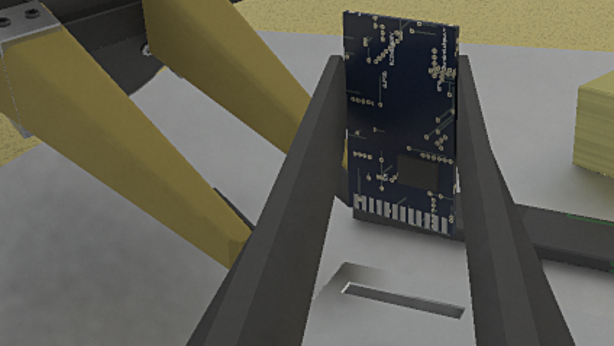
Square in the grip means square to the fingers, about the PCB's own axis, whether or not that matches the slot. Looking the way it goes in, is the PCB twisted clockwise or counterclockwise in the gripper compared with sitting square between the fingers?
It's twisted clockwise in the gripper.
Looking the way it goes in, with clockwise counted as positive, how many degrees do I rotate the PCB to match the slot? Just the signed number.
-9
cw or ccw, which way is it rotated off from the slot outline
cw
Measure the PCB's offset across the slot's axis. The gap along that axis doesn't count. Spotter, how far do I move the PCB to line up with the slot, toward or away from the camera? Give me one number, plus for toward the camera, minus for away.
-0.9 mm
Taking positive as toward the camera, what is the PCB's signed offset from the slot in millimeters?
+0.9 mm
